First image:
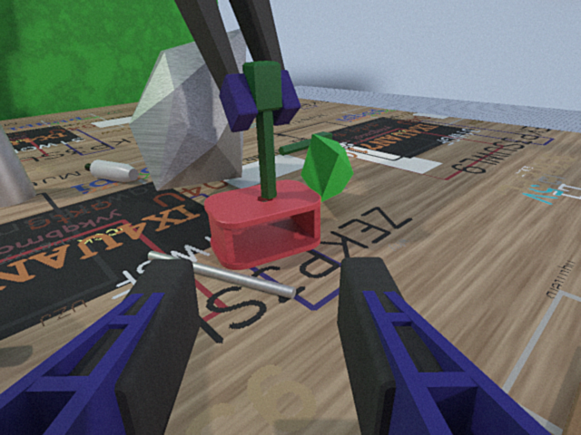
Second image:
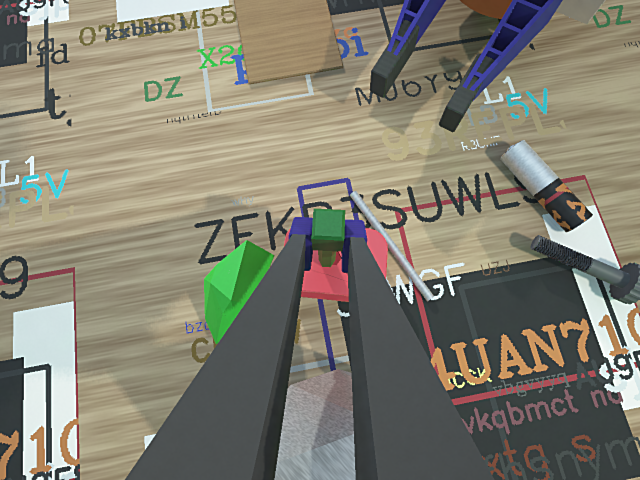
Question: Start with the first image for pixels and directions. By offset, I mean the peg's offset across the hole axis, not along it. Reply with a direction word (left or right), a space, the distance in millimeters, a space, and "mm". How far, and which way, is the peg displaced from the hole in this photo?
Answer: right 1.8 mm
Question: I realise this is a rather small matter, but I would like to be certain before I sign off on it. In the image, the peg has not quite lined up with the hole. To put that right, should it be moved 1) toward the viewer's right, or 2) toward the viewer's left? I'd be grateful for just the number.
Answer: 2
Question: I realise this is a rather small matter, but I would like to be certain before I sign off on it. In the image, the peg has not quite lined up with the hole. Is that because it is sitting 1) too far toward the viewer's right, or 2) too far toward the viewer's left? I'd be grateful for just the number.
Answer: 1
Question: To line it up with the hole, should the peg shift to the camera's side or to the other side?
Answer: the camera's side
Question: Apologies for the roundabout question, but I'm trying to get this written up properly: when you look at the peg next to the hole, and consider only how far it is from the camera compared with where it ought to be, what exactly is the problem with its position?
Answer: It's too far from the camera
